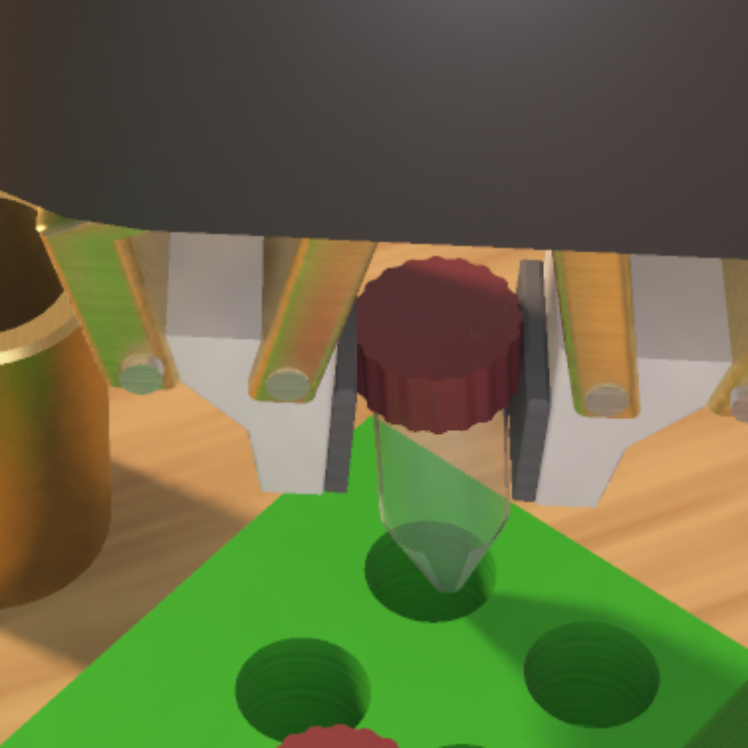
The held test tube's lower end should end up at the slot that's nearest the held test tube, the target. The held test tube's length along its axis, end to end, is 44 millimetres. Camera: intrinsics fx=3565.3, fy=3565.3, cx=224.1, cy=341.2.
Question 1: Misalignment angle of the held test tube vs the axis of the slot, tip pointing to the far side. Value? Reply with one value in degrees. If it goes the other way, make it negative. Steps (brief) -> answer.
Tip at (448, 580)
30 mm back along its center line: (440, 404)
If it were straight, that would be at (463, 404)
The difference has a component of 2.0 px to the near side
At about 6.77 px/mm, that's 2.0 / 6.77 = 0.3 mm
Its upper end leans asin(0.3 / 30) = 1° that way, so its tip points to the far side
=> 1

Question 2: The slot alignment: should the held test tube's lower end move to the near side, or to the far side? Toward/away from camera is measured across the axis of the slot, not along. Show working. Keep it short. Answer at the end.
Tip at (448, 580), slot at (430, 571)
Gap along the axis ≈ 2.0 mm
Pushed straight in, it lands at (447, 591)
Its miss has a component of 19.4 px to the near side
Scale that way ≈ 6.67 px/mm
Offset = 19.4 / 6.67 = 2.9 mm
=> Far side

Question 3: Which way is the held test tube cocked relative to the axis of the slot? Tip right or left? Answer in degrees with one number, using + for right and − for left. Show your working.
Tip at (448, 580)
30 mm back along its center line: (440, 404)
If it were straight, that would be at (463, 404)
The difference has a component of 22.9 px left
At about 9.23 px/mm, that's 22.9 / 9.23 = 2.5 mm
Its upper end leans asin(2.5 / 30) = 5° that way, so its tip points right
=> 5

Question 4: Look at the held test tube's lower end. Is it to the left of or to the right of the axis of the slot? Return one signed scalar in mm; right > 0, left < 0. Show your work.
Tip at (448, 580), slot at (430, 571)
Gap along the axis ≈ 2.0 mm
Pushed straight in, it lands at (447, 591)
Its miss has a component of 18.4 px right
Scale that way ≈ 8.69 px/mm
Offset = 18.4 / 8.69 = 2.1 mm
=> 2.1
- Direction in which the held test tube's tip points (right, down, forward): [0.07, 0.69, 0.72]
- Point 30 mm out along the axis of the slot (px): (444, 395)
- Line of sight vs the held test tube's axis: 40 degrees
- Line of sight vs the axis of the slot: 40 degrees
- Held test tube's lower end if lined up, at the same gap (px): (431, 559)
